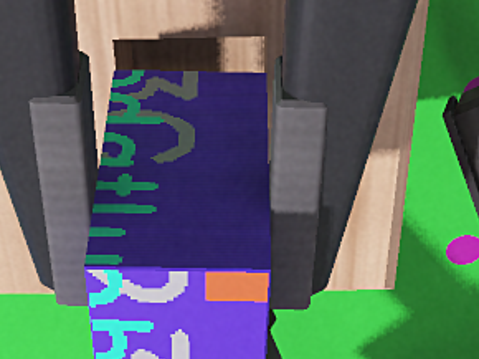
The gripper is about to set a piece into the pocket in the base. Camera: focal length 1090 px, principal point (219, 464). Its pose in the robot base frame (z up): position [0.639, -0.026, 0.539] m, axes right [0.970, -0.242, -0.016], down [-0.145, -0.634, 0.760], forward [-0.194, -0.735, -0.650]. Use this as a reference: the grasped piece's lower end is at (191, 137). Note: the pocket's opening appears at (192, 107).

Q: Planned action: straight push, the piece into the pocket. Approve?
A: No. Turn the piece 2° counterclockwise, as seen from its back end. Then slide it straight in.
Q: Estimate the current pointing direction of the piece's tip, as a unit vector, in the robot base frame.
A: [0.00, 0.00, -1.00]
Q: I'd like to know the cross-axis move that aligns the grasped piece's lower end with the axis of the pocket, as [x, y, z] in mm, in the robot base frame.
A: [0.0, 0.0, 0.0]
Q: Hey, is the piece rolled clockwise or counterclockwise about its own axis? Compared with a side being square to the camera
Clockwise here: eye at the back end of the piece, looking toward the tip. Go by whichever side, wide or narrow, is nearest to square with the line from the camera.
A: counterclockwise
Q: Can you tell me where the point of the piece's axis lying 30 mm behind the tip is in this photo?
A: (182, 290)
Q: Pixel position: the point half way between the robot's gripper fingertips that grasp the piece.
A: (184, 283)
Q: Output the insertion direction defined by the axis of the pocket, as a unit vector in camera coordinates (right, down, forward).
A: [0.02, -0.76, 0.65]
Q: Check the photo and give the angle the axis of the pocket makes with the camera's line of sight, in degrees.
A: 31°
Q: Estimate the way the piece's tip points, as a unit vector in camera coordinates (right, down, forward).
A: [0.02, -0.76, 0.65]
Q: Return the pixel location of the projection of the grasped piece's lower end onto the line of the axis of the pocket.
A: (191, 137)
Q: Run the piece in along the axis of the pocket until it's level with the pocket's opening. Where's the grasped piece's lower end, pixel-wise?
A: (192, 107)
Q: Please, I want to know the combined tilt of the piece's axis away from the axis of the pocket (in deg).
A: 0°
